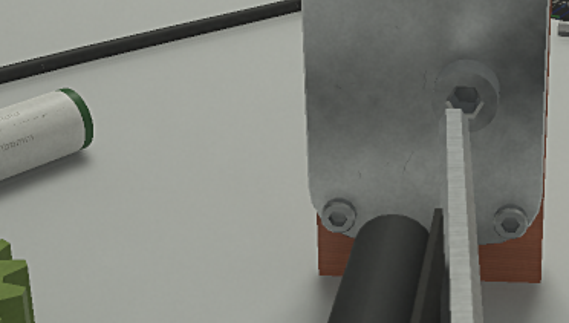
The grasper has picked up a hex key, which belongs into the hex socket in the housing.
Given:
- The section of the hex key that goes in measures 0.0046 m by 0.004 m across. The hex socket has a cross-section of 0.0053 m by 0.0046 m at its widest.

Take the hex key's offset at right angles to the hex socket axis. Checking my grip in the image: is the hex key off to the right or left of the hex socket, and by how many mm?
Left, 1 mm

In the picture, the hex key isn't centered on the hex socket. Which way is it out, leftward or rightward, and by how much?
Leftward, 1 mm

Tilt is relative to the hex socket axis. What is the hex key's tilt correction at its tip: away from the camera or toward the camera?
The tip needs 5° toward the camera.

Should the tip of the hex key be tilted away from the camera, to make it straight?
No

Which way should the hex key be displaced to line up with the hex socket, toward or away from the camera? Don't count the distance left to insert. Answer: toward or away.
away

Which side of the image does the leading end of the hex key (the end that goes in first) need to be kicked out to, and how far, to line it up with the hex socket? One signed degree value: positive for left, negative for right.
-5°

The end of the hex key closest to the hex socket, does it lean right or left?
It leans left.

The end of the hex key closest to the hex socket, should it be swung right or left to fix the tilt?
It should be swung right.
